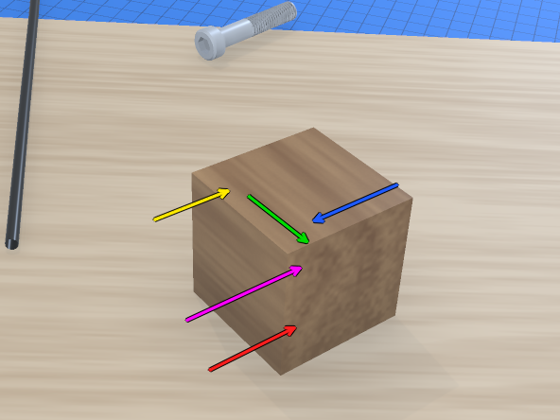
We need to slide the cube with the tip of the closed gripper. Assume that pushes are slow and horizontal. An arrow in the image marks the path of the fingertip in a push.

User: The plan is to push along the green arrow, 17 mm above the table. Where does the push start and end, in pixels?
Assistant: From (249, 196) to (306, 241)

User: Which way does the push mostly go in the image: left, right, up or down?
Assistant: right

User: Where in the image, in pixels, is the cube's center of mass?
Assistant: (297, 247)

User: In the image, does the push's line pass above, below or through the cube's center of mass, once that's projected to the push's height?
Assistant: Above it

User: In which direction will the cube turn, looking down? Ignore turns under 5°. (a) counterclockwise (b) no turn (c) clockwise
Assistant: c
